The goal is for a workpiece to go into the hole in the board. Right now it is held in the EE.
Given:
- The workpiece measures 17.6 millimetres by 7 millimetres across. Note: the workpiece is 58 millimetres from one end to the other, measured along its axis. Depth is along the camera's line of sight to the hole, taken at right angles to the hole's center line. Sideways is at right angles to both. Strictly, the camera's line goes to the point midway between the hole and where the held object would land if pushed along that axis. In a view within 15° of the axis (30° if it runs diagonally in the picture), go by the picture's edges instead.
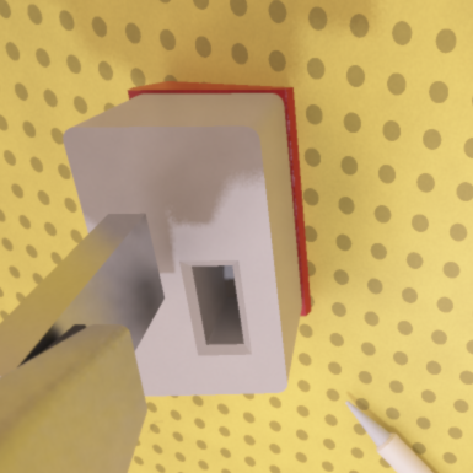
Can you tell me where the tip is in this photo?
(137,257)
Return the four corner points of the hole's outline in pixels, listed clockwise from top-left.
(189,269), (231,268), (243,347), (204,348)
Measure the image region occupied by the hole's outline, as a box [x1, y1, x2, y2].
[189, 268, 243, 348]
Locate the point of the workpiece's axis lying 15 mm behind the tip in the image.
(114,289)
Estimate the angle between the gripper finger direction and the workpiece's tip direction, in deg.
6
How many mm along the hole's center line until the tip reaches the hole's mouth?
9.0 mm
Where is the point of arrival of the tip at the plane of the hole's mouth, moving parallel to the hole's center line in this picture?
(150,242)
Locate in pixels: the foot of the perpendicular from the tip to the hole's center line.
(209,328)
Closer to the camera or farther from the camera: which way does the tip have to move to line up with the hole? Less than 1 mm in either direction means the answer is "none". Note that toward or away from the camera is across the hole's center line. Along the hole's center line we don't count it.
Farther
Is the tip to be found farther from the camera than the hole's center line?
No
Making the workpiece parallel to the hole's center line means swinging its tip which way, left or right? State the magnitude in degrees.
1 deg right
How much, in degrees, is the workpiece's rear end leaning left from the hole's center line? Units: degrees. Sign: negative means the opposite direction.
-1
